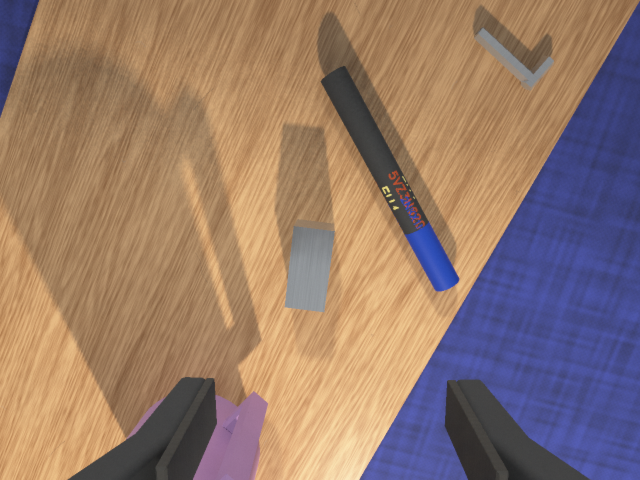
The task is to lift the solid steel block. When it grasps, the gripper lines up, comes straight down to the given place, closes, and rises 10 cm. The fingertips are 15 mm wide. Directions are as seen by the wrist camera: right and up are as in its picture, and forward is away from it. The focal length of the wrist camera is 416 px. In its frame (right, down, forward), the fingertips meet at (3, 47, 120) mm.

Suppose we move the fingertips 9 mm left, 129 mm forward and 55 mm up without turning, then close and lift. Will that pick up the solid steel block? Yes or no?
Yes

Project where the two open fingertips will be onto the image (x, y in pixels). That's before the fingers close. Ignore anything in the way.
(255, 226) and (365, 226)
